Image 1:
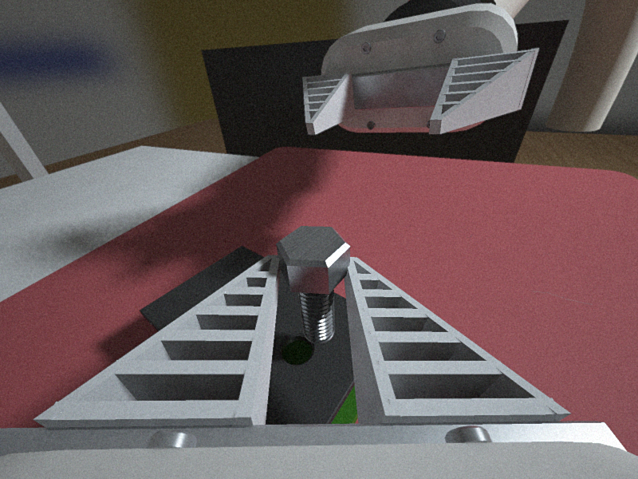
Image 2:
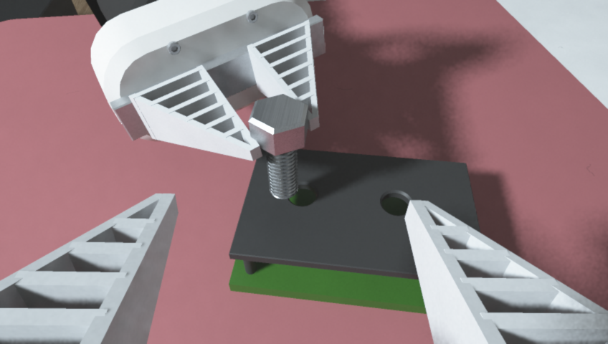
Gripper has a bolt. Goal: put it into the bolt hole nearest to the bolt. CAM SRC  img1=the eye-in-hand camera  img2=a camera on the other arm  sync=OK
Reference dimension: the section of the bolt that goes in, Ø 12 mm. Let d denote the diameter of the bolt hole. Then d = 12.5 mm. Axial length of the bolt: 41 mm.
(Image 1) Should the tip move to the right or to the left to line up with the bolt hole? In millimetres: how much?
Left, 9.3 mm
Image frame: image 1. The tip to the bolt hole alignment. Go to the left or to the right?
Left
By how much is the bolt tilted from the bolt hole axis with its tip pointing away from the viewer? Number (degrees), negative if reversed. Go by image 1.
0.0
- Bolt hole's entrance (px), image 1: x=296, y=348
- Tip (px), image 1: x=318, y=330
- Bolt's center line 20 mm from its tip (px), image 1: x=316, y=293
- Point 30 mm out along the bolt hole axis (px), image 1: x=287, y=295
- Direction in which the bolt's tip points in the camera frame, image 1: [0.05, 0.82, 0.57]
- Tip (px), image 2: x=283, y=188
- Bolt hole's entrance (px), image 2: x=302, y=193
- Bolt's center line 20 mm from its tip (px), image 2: x=281, y=154
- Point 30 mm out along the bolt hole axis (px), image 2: x=302, y=144
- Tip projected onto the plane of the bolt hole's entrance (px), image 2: x=284, y=203
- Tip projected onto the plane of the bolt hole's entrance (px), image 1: x=320, y=345
